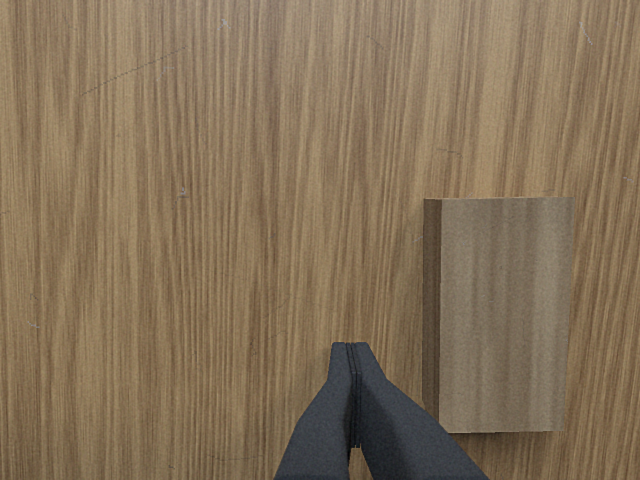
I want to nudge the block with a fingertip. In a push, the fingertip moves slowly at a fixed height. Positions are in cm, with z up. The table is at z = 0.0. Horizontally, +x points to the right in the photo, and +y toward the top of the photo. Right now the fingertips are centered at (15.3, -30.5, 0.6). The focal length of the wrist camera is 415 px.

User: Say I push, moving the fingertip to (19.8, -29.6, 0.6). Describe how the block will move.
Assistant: It slides, and turns counterclockwise by about 30° (seen from above).

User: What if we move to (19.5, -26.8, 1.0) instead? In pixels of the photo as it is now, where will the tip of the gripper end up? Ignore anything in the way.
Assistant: (495, 255)

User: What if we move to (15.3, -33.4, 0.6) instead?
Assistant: (347, 463)
